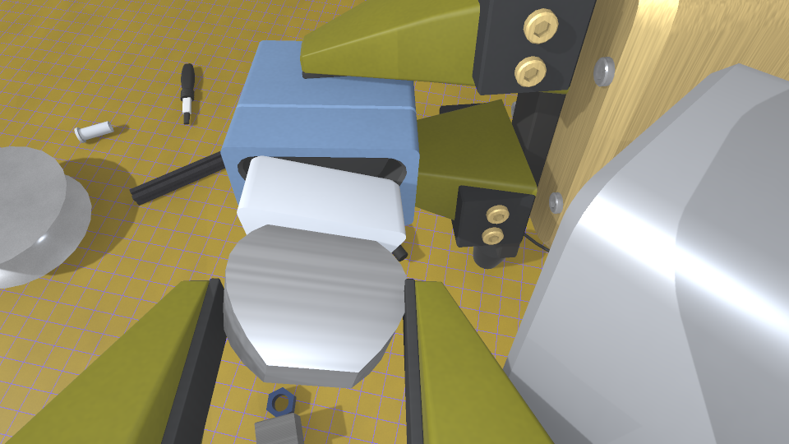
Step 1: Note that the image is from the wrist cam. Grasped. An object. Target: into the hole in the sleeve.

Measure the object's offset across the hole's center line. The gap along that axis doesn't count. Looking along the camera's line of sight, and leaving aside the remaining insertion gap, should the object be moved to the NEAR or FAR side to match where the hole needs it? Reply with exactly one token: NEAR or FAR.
FAR
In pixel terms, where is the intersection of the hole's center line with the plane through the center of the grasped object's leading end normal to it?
(323, 201)
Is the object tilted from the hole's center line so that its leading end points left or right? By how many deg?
left, 2°
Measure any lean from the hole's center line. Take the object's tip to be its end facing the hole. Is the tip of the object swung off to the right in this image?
No.
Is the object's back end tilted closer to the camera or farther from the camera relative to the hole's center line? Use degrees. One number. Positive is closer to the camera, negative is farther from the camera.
7
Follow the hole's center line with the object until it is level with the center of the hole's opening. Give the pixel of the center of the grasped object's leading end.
(324, 180)
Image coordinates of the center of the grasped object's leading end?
(323, 192)
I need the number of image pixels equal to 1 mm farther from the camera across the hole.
3.7
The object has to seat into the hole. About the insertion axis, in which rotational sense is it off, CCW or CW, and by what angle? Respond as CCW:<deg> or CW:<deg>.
CW:15
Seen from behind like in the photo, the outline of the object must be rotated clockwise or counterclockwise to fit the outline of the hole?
counterclockwise
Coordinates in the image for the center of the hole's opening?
(325, 189)
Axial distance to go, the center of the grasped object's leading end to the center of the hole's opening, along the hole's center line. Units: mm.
3 mm
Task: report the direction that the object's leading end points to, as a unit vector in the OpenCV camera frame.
[-0.07, -0.68, 0.73]
